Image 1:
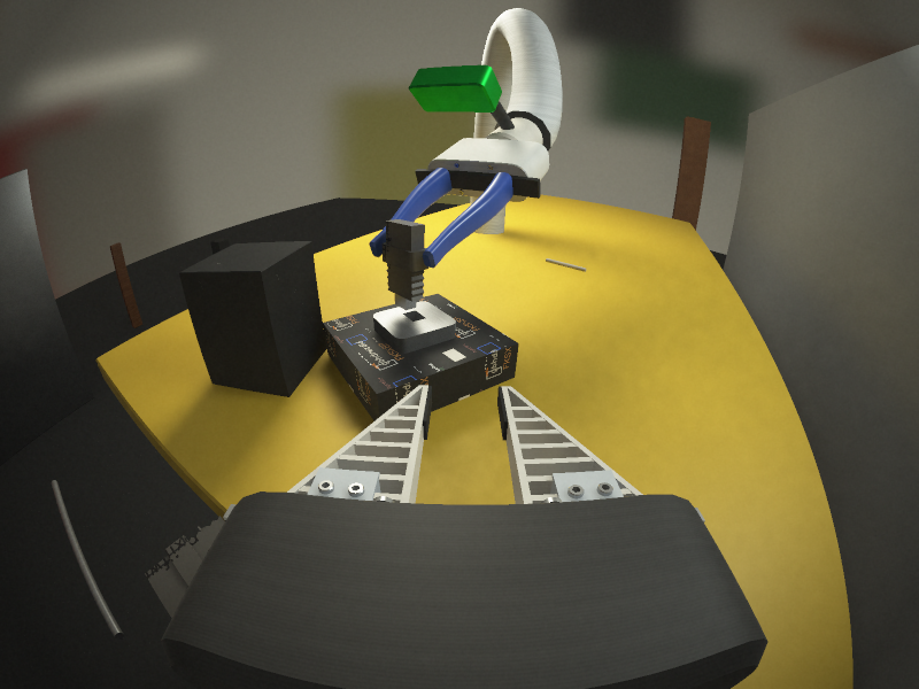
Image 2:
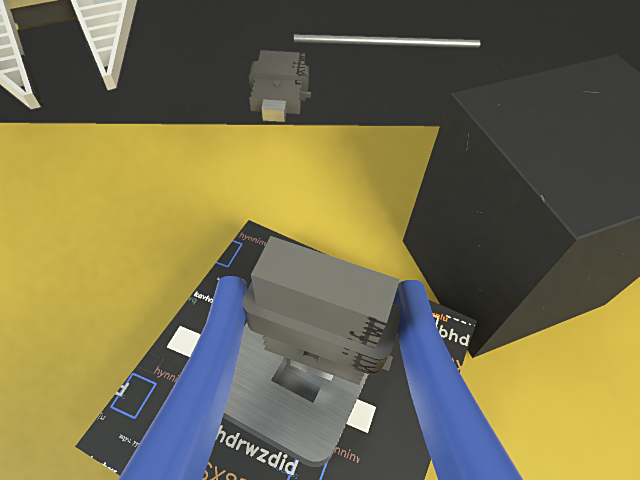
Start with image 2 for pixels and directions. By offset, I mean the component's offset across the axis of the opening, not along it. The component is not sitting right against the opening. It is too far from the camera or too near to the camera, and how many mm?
Too far from the camera, by 3 mm.
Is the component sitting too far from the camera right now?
Yes
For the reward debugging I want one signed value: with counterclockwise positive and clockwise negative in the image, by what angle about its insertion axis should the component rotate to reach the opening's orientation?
-7°
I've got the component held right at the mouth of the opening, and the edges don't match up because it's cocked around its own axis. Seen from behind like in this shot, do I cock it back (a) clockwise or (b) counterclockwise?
a
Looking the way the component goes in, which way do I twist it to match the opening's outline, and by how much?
Clockwise, 7°
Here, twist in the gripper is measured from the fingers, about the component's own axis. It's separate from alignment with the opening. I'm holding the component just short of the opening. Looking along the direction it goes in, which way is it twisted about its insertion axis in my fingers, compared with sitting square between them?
Clockwise
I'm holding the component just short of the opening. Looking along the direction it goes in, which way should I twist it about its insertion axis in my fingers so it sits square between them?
Counterclockwise
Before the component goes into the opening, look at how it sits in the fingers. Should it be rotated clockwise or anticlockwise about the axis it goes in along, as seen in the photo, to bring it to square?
It should be rotated anticlockwise.
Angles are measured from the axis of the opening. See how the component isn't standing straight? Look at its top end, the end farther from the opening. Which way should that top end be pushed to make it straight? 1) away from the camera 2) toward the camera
1
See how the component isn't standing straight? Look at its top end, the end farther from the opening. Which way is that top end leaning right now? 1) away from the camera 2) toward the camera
2
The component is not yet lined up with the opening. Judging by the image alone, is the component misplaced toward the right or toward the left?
Toward the right
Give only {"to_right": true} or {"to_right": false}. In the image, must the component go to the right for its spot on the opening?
{"to_right": false}
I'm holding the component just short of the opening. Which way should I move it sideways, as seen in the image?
Left.
